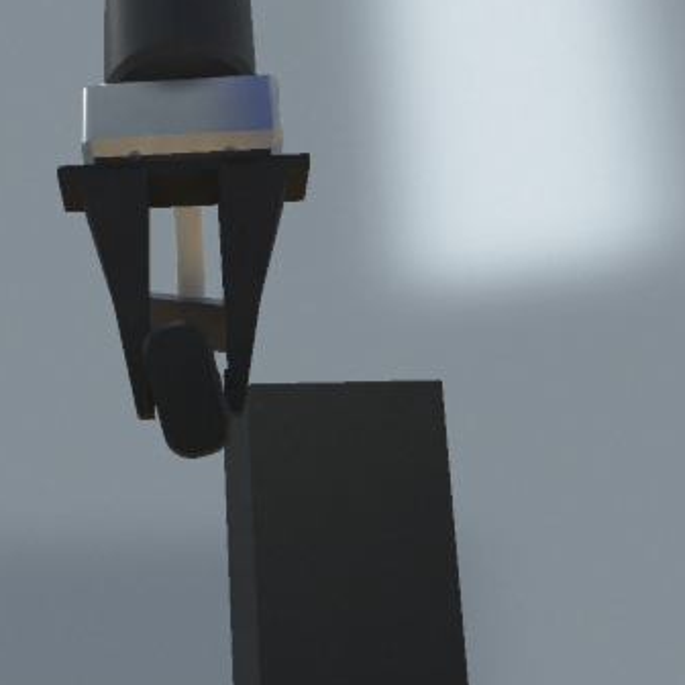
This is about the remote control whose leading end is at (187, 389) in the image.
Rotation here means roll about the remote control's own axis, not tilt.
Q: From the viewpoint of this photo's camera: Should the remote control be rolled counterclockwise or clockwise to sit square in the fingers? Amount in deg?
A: clockwise, 13°
